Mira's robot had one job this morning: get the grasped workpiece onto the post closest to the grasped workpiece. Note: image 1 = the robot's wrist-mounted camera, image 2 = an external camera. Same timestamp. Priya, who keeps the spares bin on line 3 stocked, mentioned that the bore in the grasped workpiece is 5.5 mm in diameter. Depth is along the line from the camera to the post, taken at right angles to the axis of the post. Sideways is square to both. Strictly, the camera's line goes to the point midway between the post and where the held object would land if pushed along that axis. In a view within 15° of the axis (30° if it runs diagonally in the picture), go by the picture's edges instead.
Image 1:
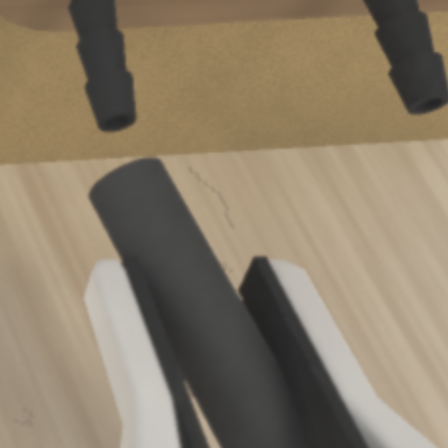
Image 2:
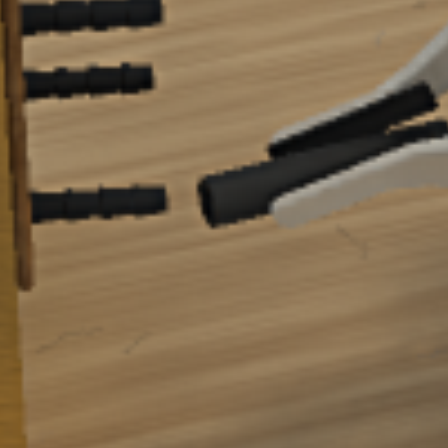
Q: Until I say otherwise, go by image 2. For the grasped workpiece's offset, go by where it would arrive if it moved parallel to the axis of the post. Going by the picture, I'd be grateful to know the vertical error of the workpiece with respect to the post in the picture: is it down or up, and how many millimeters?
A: Down, 1.0 mm

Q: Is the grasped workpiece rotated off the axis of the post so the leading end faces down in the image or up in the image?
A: Down

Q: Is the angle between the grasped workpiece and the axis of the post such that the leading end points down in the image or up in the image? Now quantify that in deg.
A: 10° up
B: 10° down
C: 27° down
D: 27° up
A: B

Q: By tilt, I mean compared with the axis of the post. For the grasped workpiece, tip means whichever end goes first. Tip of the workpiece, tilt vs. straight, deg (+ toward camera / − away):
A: 13°

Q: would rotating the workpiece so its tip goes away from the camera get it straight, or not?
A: yes

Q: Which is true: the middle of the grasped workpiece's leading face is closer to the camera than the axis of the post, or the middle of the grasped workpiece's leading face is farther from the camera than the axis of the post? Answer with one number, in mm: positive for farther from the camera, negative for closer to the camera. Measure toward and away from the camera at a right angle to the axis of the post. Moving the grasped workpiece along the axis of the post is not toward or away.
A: 0.5
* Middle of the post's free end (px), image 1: (117, 122)
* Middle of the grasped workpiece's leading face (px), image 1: (123, 177)
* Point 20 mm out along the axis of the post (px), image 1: (154, 297)
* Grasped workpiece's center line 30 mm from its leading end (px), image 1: (268, 442)
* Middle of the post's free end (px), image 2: (166, 199)
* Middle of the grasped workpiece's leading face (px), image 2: (206, 203)
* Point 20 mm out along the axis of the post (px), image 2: (296, 190)
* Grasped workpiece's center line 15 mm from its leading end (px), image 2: (297, 180)
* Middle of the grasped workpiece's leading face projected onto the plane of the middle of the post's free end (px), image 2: (166, 205)
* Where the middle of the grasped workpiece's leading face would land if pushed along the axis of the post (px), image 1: (112, 127)
